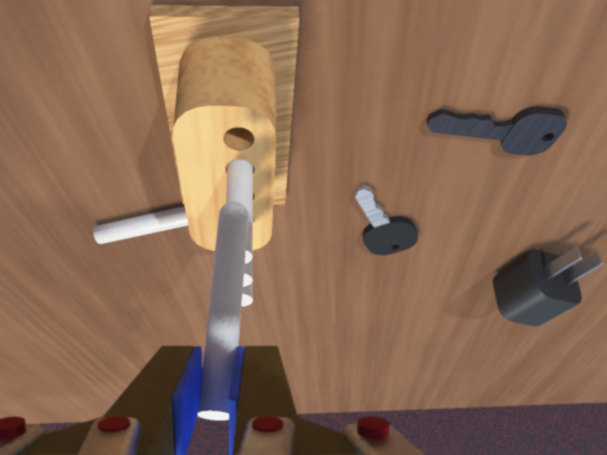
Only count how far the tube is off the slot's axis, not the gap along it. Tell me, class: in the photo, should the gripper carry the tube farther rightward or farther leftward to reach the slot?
It should carry it farther rightward.
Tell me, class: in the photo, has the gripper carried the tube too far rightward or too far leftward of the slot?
It has carried it too far leftward.
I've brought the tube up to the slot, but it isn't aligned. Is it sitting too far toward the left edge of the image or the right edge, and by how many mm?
The left edge, 0.7 mm
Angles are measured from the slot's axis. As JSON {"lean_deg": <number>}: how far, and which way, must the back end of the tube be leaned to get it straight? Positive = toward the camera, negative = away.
{"lean_deg": 3.7}
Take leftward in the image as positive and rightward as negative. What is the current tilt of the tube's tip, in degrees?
-3.1°
